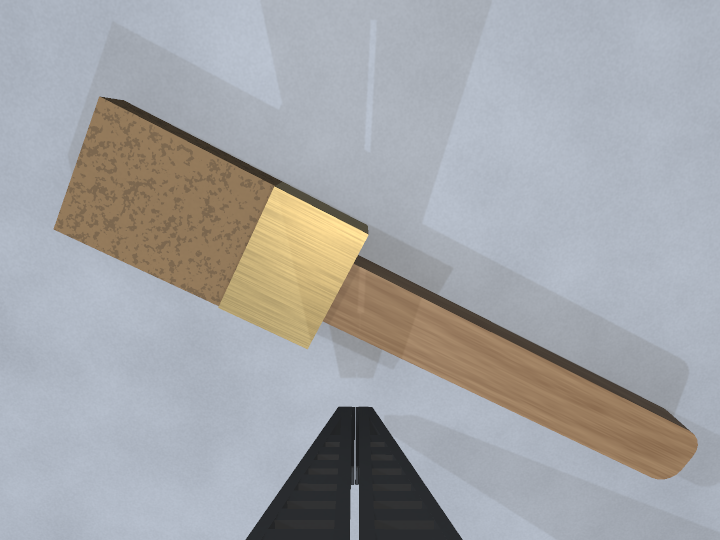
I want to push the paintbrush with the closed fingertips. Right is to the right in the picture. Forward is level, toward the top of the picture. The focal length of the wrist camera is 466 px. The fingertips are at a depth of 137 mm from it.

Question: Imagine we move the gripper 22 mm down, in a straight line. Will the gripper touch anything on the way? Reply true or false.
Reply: true
